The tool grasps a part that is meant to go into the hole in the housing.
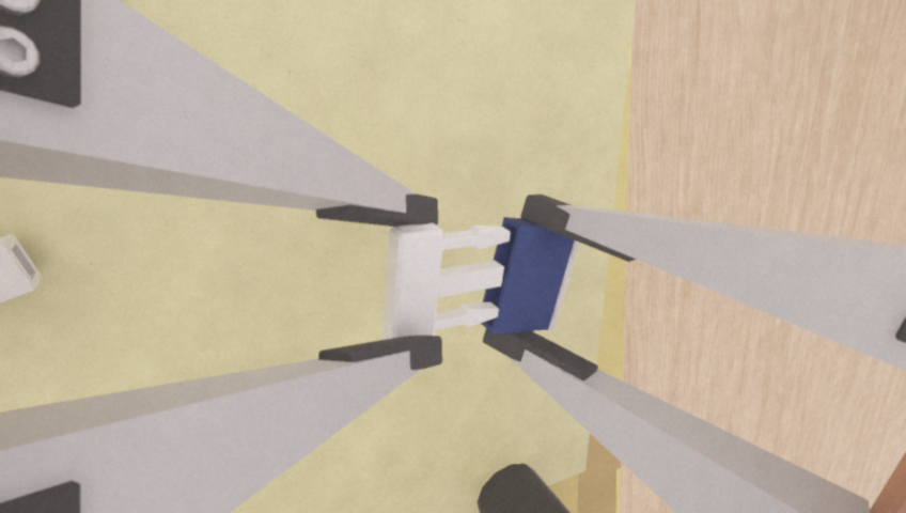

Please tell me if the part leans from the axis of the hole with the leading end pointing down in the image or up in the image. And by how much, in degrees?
Up, 8°

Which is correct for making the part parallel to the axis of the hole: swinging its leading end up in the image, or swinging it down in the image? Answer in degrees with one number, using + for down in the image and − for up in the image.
8

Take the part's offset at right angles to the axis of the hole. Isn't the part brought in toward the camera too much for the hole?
Yes

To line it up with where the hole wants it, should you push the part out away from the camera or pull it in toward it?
Push out

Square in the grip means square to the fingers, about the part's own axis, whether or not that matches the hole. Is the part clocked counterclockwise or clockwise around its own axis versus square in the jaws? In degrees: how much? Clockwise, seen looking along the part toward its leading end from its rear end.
Clockwise, 25°

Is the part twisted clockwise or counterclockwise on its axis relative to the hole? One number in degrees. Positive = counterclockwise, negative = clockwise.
-2

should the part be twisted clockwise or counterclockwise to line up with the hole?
counterclockwise

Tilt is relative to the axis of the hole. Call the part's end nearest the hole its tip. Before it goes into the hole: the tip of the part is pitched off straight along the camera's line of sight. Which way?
Toward the lens

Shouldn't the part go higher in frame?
No

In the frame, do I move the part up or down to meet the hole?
down

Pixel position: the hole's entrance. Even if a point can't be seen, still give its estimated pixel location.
(498, 275)

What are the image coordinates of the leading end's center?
(498, 272)

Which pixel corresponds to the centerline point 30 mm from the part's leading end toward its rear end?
(419, 286)

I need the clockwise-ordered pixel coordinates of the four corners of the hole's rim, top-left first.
(505, 222), (517, 228), (491, 328), (480, 319)

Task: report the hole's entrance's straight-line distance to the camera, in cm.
18.6 cm

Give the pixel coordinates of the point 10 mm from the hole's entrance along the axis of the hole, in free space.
(474, 275)

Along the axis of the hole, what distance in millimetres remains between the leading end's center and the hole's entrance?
3 mm

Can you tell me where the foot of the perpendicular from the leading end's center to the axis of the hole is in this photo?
(492, 275)

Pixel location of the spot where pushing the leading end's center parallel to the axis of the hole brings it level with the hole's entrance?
(504, 272)
